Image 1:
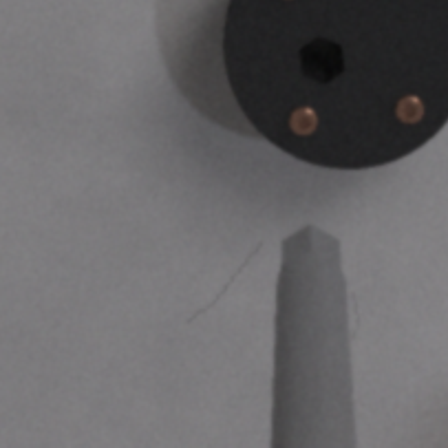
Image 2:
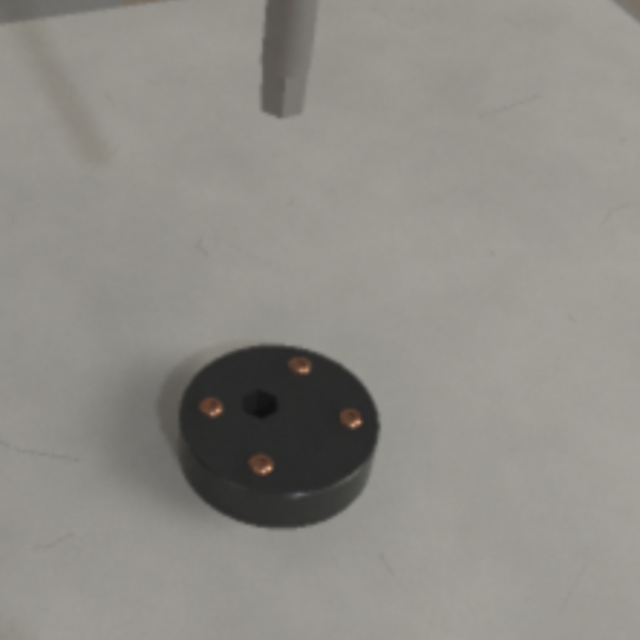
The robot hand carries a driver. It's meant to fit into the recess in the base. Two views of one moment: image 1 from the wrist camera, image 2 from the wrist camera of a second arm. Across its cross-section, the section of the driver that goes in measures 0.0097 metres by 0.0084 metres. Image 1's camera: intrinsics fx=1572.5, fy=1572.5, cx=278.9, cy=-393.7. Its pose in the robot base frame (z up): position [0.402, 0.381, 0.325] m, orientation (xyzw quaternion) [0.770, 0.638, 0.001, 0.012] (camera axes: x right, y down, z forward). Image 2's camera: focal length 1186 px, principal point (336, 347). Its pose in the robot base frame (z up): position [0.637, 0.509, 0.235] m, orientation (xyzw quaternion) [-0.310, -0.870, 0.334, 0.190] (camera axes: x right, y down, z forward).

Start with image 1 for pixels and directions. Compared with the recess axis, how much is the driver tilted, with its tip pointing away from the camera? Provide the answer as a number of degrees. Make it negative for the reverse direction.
0
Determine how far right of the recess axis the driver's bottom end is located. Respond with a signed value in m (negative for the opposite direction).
-0.003
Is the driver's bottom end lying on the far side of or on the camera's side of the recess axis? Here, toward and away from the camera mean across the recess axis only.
far side
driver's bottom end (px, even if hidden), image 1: (310, 255)
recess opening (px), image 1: (321, 60)
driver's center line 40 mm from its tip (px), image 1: (312, 400)
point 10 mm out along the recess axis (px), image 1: (322, 76)
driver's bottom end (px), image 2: (281, 107)
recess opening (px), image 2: (260, 404)
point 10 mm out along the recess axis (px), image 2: (263, 376)
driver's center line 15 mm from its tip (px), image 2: (288, 40)
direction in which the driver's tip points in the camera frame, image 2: [-0.12, 0.70, 0.71]
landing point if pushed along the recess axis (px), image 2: (250, 398)
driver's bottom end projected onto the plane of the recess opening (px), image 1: (308, 67)
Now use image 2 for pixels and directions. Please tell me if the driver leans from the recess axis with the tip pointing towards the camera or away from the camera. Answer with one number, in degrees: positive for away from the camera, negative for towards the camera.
0
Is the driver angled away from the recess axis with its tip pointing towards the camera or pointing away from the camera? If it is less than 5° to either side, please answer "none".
none
